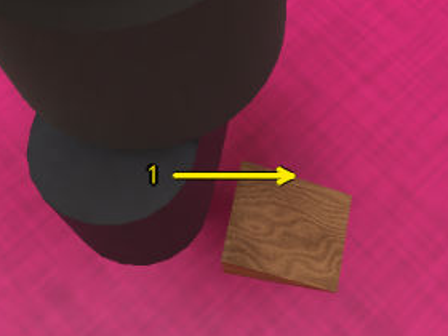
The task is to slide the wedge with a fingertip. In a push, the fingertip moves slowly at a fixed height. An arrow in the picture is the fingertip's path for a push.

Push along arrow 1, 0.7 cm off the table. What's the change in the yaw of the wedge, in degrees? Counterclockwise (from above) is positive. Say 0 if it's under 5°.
-40
